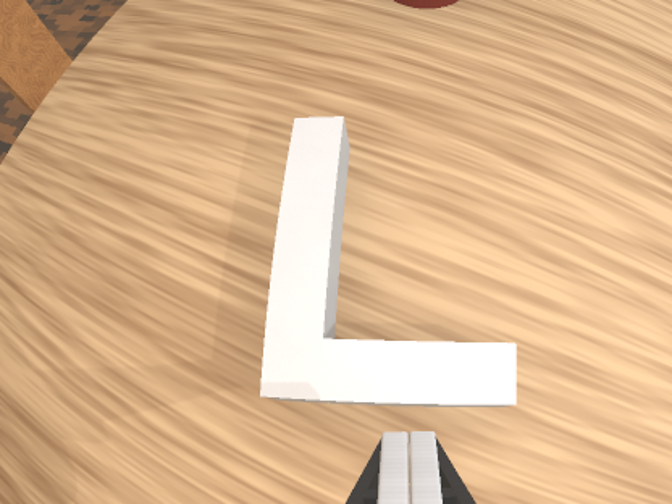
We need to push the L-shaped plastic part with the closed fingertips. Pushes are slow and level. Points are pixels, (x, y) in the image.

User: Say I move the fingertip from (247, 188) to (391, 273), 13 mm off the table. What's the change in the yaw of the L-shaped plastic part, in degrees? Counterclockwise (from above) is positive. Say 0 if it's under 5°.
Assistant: -27
